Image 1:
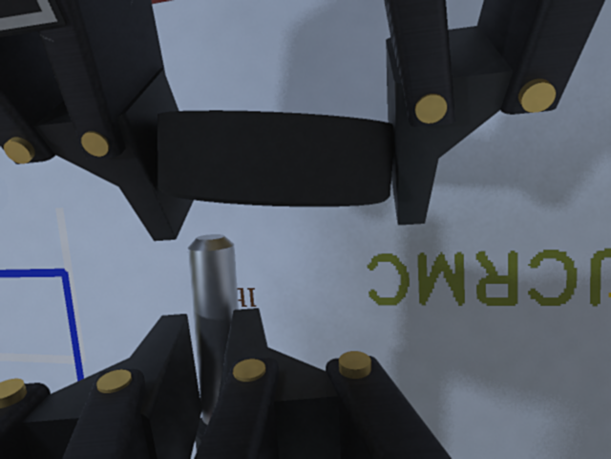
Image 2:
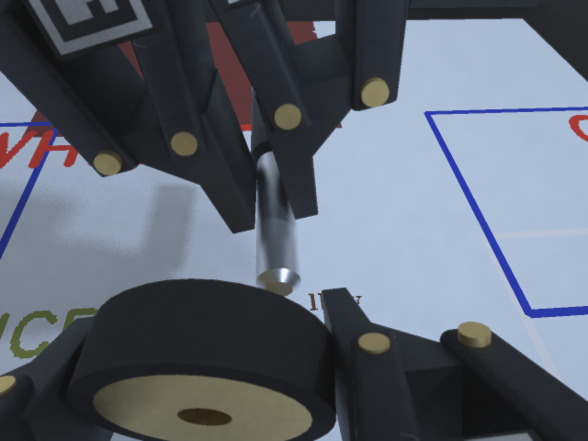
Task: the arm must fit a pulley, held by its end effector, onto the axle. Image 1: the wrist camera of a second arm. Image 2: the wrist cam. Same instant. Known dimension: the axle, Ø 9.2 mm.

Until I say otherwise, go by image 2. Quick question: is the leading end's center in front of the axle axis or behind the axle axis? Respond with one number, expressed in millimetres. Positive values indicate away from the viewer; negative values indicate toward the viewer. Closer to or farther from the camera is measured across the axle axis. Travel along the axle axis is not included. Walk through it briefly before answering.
Image 2: leading end at [216, 341], axle at [278, 289]
Image 1: leading end at [275, 193], axle at [210, 236]
Let g be the gap along the axis, d the offset away from image 2's camera, and s the offset to the right in image 2
s ≈ -11.9 mm
In image 2 it looks 9.5 mm out along the axis: 0.83 g + 0.55 d + 0.05 s = 9.5
In image 1 it looks 7.7 mm out along the axis: 0.98 g + 0.16 d + 0.09 s = 7.7
Solving: g = 7.9 mm, d = 6.4 mm
Answer: 6.4

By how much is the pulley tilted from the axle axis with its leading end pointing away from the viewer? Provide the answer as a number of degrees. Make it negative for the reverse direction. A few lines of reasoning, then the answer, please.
If it were straight, the pulley would be seen about 63° from end-on
It's seen about 65° from end-on
Its tail end leans 65 - 63 = 2° away from the viewer, so its leading end points toward the viewer
Answer: -2

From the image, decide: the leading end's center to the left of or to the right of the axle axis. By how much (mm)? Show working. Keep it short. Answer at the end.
Leading end at [216, 341], axle at [278, 289]
Gap along the axis ≈ 7.8 mm
Pushed straight on, it lands at [219, 306]
Its miss has a component of 58.8 px to the left
Scale that way ≈ 4.93 px/mm
Offset = 58.8 / 4.93 = 11.9 mm
Answer: 11.9 mm left

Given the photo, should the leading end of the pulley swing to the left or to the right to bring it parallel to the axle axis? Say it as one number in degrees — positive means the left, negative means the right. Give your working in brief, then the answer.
Leading end at [216, 341]
10 mm back along its center line: [208, 393]
If it were straight, that would be at [212, 393]
The difference has a component of 4.3 px to the left
At about 5.63 px/mm, that's 4.3 / 5.63 = 0.8 mm
Its tail end leans asin(0.8 / 10) = 5° that way, so its leading end points to the right
Answer: 5
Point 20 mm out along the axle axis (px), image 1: [202, 134]
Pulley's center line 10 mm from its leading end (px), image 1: [277, 143]
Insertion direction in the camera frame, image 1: [0.04, 0.98, 0.17]
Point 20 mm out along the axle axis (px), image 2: [282, 390]
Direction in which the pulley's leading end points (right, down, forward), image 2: [0.04, -0.75, 0.66]
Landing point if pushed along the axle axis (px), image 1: [277, 231]
